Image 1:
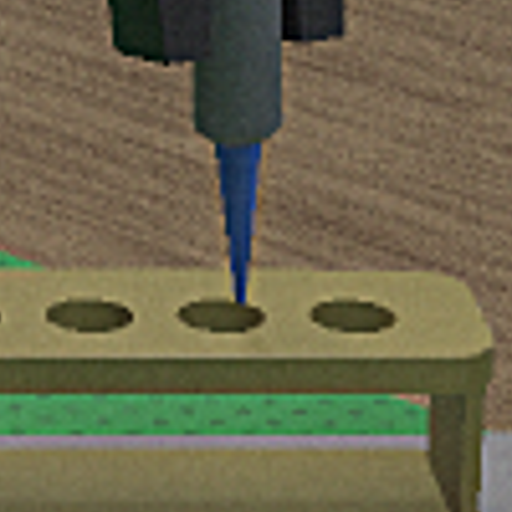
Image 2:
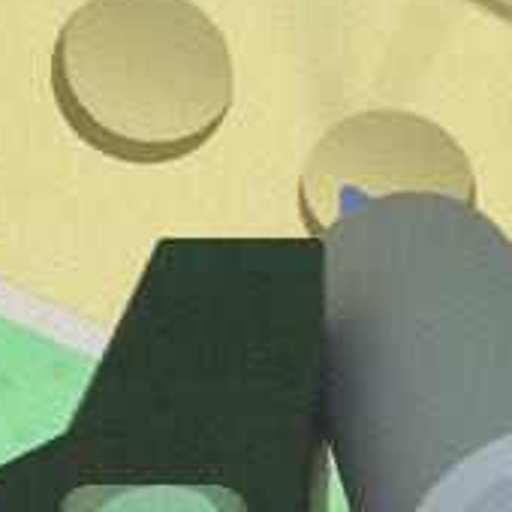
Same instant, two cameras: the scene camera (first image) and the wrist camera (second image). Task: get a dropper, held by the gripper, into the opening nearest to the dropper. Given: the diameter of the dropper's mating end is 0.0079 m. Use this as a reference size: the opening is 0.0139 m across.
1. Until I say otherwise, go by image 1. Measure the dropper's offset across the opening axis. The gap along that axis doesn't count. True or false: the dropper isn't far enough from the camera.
False
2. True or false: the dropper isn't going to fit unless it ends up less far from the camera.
True
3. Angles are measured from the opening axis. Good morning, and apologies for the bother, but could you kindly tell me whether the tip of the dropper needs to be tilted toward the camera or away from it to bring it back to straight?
Toward
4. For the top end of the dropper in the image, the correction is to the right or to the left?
right
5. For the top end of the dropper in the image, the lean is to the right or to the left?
left
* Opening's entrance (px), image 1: (221, 316)
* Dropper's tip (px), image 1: (240, 301)
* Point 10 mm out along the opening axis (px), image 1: (224, 254)
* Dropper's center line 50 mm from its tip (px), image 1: (236, 11)
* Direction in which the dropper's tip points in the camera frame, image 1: [0.02, 0.96, 0.27]
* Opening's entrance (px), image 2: (387, 195)
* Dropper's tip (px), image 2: (349, 194)
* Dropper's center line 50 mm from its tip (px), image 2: (468, 410)
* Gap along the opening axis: 0.22 cm
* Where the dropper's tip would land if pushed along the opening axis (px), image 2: (349, 185)
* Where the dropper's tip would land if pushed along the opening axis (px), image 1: (239, 314)
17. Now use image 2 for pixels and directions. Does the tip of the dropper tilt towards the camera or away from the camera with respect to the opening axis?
Away
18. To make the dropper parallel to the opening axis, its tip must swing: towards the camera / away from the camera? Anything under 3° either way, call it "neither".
Towards
